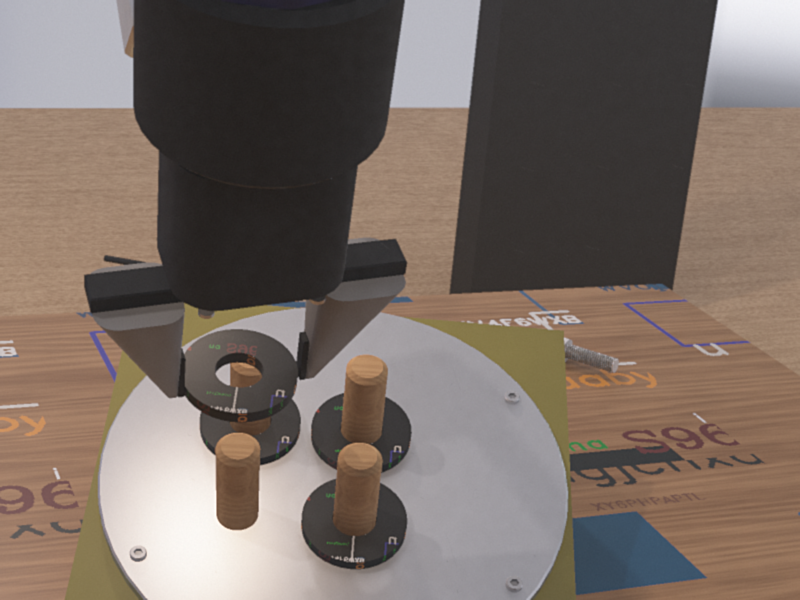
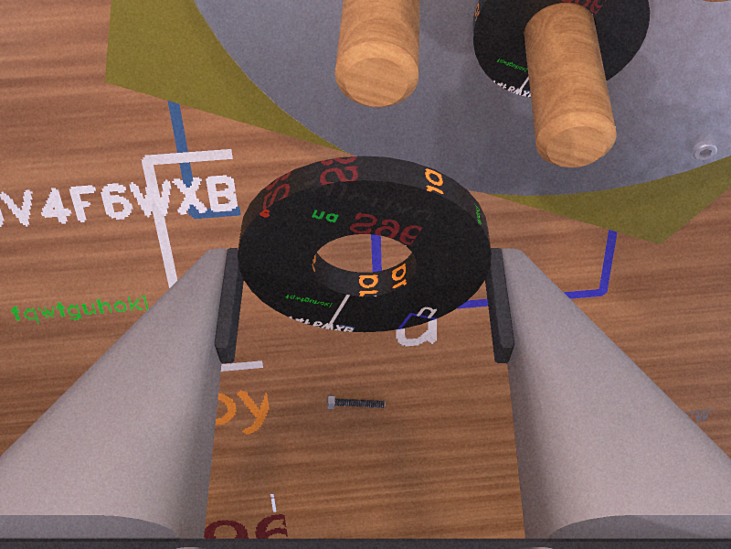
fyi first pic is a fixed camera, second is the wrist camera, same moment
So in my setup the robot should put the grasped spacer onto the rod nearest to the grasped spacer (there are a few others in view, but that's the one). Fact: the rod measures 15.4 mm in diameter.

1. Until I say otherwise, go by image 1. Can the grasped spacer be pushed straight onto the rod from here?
No. Swing the grasped spacer's tail end 3° left and 2° toward the camera, pivoting on its leading end. Move the grasped spacer 1.1 mm away from the camera. Then push it straight on.
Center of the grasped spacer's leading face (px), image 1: [238, 380]
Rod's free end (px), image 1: [237, 446]
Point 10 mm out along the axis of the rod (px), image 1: [238, 427]
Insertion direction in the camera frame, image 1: [-0.08, 0.71, 0.70]
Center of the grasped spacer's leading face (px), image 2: [364, 242]
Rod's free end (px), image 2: [376, 83]
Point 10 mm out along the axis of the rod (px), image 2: [373, 121]
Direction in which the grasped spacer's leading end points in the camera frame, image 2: [0.00, -0.81, 0.59]
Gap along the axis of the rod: 35.4 mm
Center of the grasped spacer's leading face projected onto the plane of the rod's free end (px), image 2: [374, 87]
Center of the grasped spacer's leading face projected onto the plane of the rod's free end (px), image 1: [238, 448]
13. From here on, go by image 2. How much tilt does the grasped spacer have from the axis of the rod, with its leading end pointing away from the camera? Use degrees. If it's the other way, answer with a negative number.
2
